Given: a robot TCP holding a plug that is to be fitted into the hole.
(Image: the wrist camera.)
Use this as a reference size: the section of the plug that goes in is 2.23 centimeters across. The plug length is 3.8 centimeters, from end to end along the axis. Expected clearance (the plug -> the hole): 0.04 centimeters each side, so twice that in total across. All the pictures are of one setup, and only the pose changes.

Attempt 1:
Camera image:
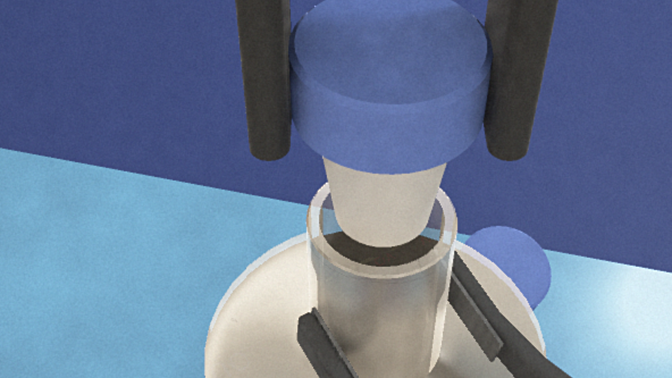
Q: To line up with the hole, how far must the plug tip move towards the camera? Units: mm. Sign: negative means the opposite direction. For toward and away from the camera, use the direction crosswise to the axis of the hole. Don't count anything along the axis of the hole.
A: 0.0
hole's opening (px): x=381, y=218
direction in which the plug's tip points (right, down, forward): [0.00, 0.68, 0.74]

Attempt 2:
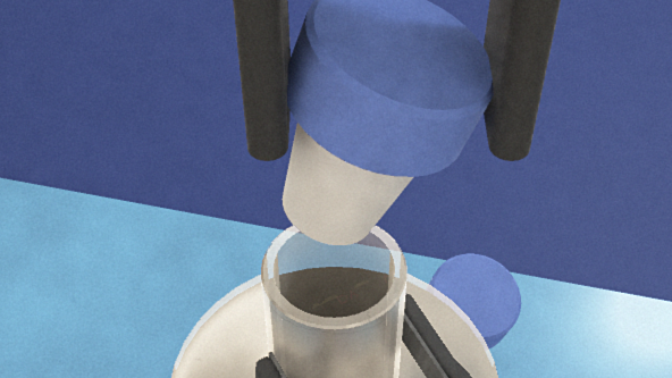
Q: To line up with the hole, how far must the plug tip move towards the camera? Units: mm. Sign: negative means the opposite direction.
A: 2.7
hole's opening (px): x=334, y=268
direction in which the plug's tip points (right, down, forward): [-0.32, 0.66, 0.68]

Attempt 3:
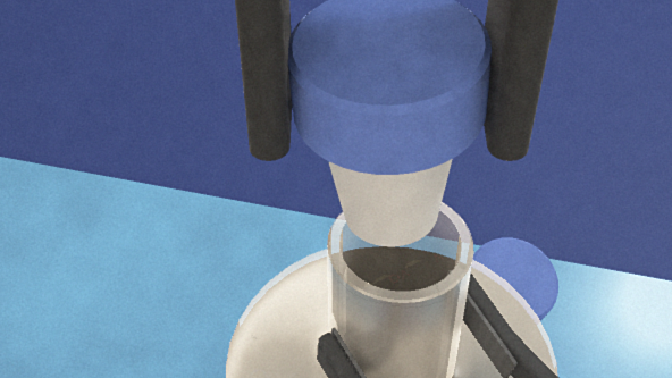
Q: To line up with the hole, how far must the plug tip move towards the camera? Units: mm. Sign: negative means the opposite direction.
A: -0.5
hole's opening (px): x=400, y=242
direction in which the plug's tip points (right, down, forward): [0.05, 0.67, 0.74]

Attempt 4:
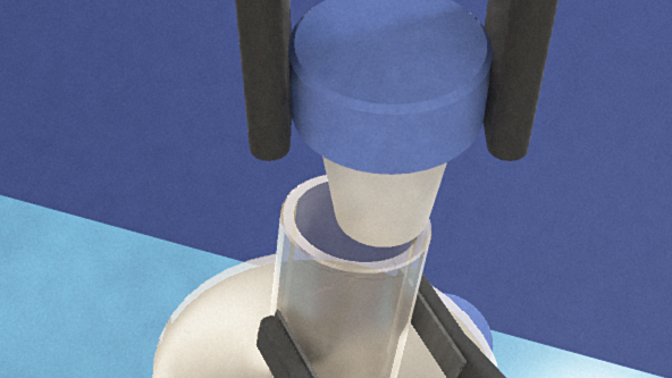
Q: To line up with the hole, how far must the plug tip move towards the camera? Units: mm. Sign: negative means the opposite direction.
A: 1.3
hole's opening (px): x=356, y=218
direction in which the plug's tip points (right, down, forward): [0.00, 0.68, 0.74]

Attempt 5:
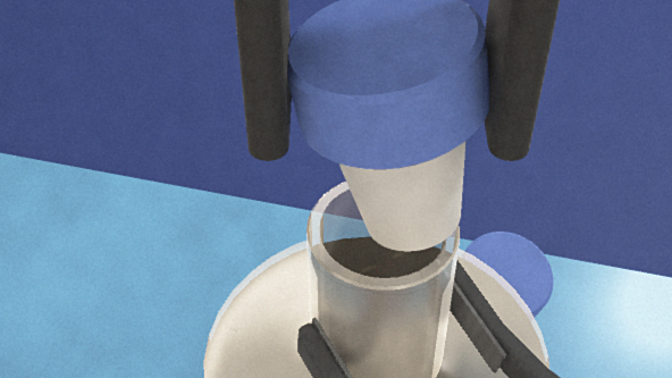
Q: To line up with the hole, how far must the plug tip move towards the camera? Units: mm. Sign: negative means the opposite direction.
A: 1.5
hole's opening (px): x=383, y=228
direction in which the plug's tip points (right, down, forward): [0.18, 0.72, 0.67]

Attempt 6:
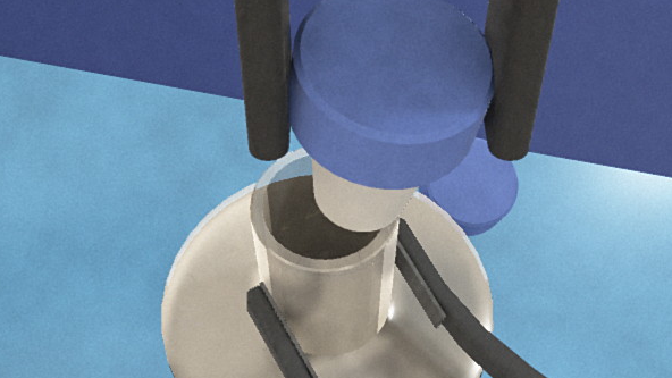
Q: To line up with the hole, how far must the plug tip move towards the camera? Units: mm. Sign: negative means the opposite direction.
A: 2.1
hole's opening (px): x=324, y=204
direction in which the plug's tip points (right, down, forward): [-0.13, 0.52, 0.85]

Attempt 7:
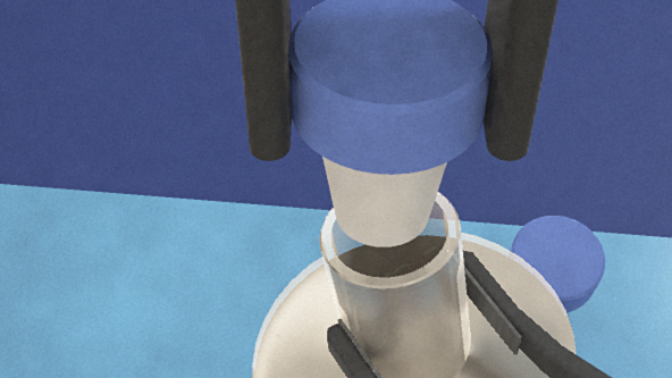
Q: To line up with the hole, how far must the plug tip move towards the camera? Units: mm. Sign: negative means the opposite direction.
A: -5.9
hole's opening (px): x=389, y=230
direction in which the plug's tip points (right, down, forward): [0.00, 0.68, 0.74]

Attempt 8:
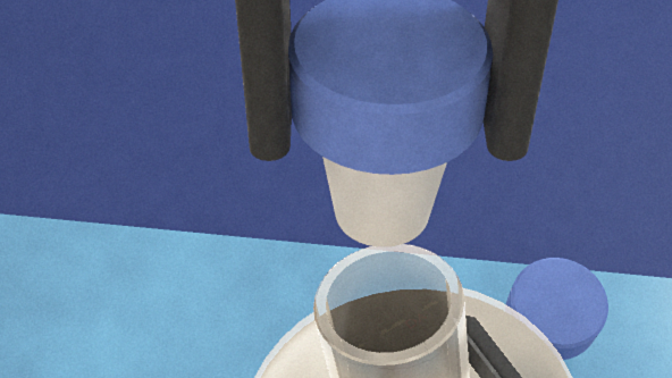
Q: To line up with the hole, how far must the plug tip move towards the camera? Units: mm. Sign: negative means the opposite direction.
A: 10.9
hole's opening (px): x=387, y=299
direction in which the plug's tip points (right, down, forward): [0.00, 0.68, 0.74]
